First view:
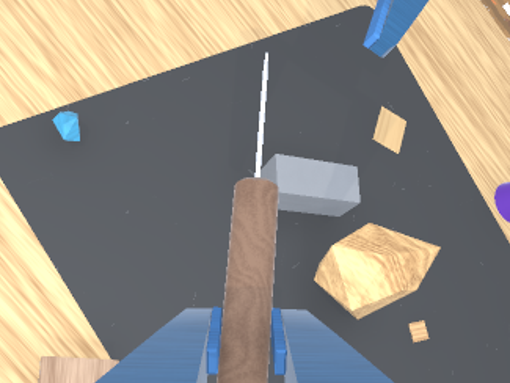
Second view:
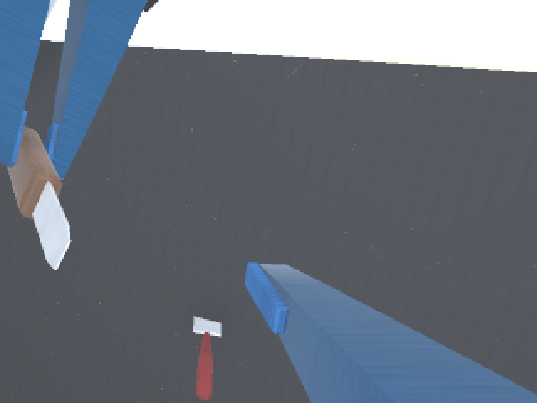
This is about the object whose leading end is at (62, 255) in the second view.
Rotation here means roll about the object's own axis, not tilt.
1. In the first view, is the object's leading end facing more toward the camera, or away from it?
away
